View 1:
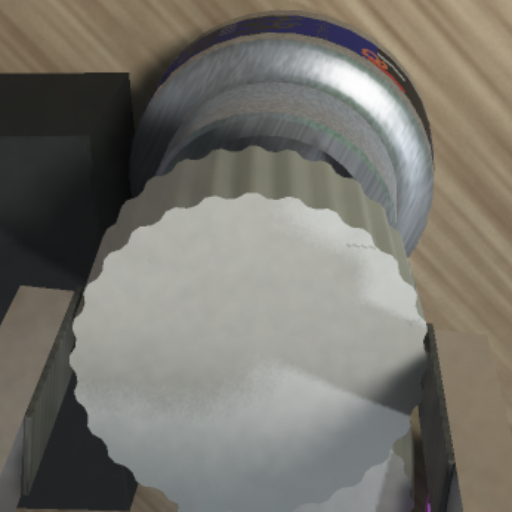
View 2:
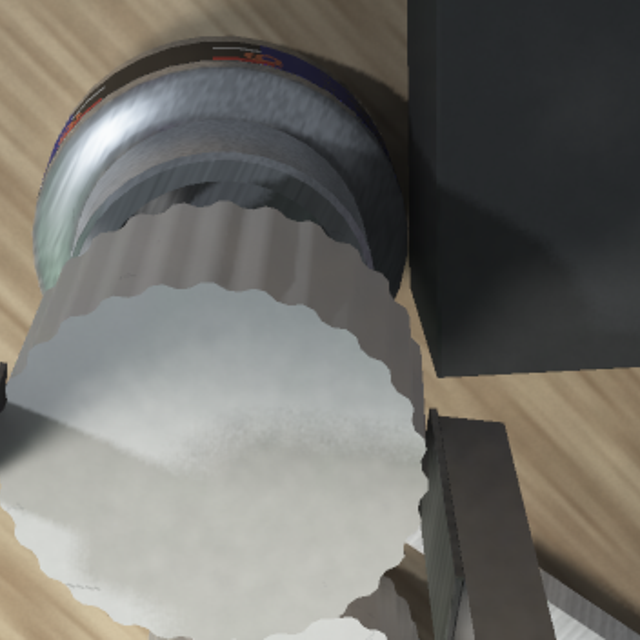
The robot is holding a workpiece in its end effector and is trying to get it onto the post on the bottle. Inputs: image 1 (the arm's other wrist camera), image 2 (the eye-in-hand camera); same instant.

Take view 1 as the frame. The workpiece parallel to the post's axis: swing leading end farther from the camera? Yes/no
no
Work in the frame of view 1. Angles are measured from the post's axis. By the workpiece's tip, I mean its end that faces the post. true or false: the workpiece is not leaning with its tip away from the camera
false
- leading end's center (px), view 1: (252, 298)
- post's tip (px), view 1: (269, 231)
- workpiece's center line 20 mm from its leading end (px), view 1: (250, 357)
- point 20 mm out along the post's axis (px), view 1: (257, 285)
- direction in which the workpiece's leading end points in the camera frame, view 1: [-0.03, -0.26, 0.97]
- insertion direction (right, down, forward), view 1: [0.07, -0.34, 0.94]
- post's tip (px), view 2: (221, 300)
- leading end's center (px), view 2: (224, 378)
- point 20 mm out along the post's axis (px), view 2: (222, 362)
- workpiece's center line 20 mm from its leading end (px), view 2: (209, 468)
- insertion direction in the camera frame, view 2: [-0.05, -0.30, 0.95]
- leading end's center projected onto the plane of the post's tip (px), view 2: (223, 300)
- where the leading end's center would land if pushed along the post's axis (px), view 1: (268, 230)
